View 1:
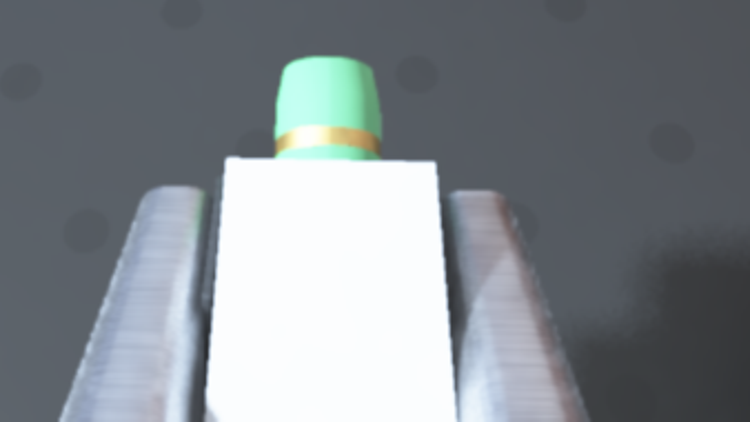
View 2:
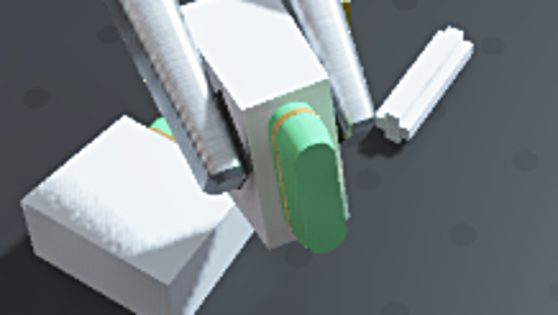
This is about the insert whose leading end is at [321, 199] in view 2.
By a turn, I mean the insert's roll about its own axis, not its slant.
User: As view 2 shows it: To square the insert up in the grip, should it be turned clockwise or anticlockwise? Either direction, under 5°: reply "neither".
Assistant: neither
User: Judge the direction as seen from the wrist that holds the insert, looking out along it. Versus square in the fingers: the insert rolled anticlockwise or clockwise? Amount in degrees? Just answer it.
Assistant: 1° clockwise
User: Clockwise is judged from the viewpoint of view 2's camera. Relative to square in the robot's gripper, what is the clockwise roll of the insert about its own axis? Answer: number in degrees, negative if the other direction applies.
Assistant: -1
